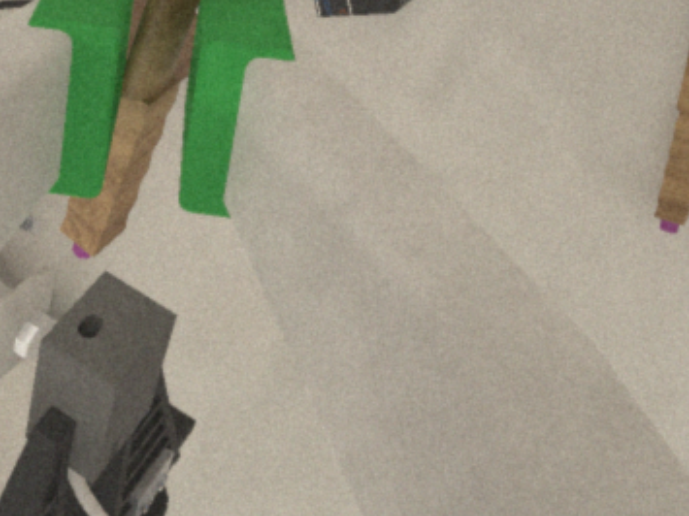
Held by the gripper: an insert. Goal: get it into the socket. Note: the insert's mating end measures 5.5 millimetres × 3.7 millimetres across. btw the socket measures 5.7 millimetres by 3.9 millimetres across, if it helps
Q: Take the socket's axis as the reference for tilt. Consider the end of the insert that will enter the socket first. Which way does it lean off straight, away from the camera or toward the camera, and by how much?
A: Away from the camera, 2.6°
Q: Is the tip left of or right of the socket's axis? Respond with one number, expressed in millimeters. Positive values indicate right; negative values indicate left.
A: -4
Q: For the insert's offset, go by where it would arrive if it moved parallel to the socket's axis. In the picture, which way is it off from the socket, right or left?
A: left
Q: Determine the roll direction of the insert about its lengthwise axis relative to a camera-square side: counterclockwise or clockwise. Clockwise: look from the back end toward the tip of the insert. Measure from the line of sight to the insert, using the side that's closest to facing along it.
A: clockwise
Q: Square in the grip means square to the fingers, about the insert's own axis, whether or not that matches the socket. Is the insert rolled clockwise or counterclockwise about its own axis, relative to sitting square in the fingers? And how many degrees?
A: 31.2° clockwise
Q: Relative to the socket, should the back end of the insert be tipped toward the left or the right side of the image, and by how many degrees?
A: Toward the left side, 5.6 degrees
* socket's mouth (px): [90, 326]
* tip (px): [85, 248]
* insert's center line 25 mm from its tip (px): [118, 155]
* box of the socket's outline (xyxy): [77, 314, 103, 338]
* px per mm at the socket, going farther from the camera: 4.4
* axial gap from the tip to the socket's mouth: 22 mm
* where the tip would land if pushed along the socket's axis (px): [71, 324]
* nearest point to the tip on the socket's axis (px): [106, 250]
